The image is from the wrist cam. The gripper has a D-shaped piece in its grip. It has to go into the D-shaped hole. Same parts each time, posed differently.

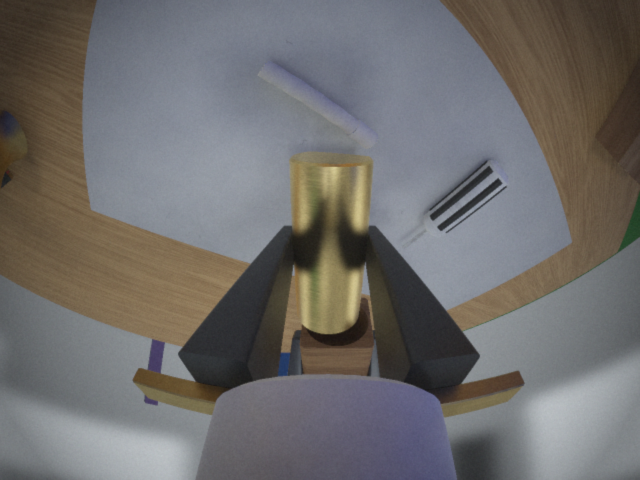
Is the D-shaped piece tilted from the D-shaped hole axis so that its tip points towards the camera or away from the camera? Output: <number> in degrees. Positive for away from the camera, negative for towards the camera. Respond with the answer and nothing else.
-2.8
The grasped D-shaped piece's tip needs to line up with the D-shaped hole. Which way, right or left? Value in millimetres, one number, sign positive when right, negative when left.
5.6
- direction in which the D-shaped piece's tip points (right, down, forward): [0.00, 0.88, 0.47]

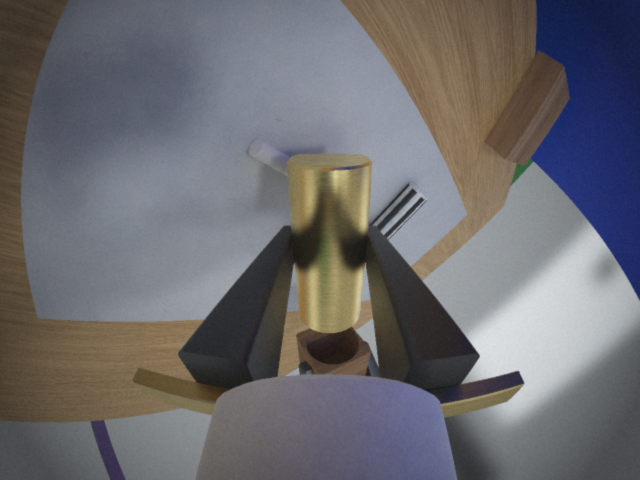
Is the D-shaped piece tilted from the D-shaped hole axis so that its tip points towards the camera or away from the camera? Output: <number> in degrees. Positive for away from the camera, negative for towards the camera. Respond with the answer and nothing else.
0.0
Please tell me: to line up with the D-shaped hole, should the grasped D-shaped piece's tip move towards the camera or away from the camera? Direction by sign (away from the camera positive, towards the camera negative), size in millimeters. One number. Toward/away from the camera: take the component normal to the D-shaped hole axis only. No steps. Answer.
9.3
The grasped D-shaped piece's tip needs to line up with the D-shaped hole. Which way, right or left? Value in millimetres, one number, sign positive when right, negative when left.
2.6
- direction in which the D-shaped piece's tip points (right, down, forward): [0.02, 0.87, 0.50]

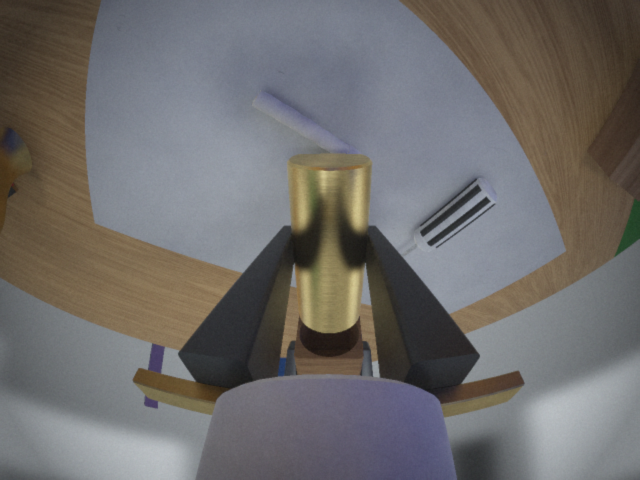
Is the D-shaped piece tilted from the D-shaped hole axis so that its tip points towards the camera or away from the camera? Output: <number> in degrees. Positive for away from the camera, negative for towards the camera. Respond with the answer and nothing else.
0.0
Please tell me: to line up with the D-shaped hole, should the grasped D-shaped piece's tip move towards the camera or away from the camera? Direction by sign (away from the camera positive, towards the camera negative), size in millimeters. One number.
0.0
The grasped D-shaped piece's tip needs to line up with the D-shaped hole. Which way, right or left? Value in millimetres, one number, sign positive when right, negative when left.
0.0
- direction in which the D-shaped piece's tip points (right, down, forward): [0.02, 0.87, 0.50]

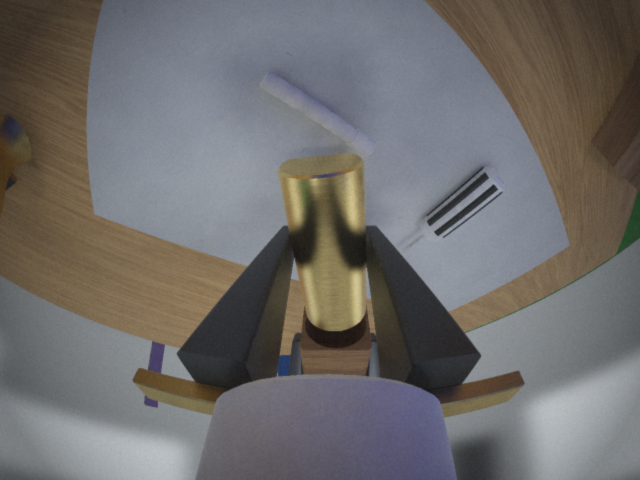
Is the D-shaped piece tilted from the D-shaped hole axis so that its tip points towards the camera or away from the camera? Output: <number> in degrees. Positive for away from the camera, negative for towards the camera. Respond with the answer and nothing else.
3.6
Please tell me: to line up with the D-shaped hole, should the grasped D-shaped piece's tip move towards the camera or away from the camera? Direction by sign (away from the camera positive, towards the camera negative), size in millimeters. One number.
-2.5
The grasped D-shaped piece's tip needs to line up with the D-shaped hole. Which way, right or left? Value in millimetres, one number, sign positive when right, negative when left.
0.2
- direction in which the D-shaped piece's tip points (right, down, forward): [0.11, 0.83, 0.55]

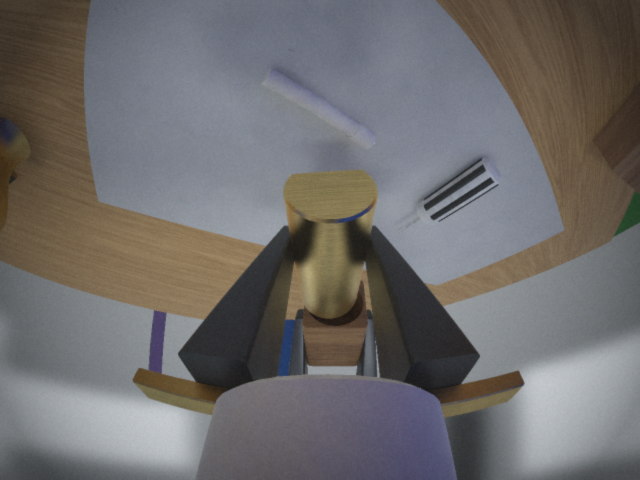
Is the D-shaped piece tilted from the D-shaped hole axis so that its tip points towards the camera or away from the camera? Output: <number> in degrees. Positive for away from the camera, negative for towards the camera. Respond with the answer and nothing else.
13.0
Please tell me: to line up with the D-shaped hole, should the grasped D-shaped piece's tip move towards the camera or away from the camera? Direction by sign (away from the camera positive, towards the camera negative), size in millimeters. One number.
1.0
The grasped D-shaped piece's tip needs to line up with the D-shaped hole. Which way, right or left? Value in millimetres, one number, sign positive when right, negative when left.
4.5
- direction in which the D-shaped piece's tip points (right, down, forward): [0.02, 0.62, 0.79]

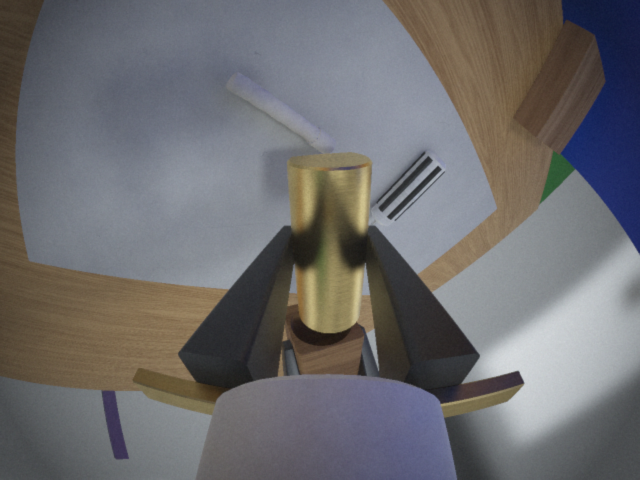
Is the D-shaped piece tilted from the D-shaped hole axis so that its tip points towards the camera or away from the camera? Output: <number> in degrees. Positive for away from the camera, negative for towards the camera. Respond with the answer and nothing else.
0.0
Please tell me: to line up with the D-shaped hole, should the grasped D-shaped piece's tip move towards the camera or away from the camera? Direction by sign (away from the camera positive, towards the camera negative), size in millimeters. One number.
1.9
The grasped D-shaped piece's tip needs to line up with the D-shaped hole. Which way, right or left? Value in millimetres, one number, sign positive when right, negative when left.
-5.1
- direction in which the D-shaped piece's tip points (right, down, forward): [0.02, 0.87, 0.50]

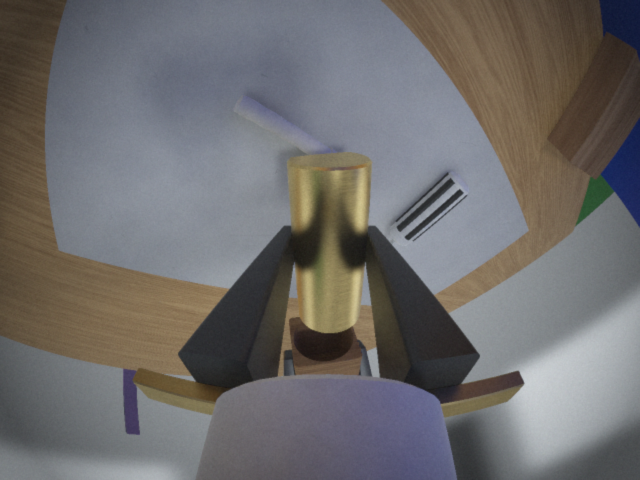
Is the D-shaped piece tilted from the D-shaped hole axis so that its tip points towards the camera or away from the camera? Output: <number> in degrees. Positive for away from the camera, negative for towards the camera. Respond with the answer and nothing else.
0.0
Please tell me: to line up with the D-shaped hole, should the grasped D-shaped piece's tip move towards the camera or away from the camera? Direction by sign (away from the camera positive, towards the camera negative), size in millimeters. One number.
-2.3
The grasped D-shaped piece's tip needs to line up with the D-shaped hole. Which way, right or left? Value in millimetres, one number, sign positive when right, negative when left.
-4.0
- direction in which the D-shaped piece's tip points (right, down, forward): [0.02, 0.87, 0.50]

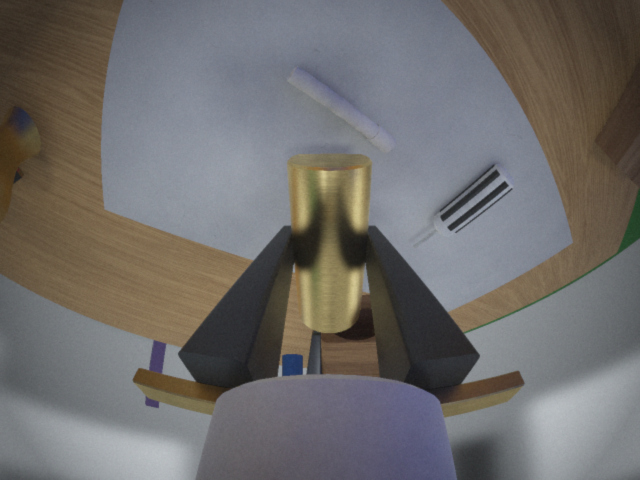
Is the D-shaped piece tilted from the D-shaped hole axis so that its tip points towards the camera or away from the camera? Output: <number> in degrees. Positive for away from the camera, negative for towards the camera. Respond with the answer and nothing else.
0.0
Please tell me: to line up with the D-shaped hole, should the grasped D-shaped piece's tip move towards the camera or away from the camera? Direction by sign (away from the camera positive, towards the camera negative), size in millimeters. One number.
5.8
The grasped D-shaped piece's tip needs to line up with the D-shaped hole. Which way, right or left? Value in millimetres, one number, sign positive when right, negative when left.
16.6
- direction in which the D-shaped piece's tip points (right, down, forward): [0.02, 0.87, 0.50]
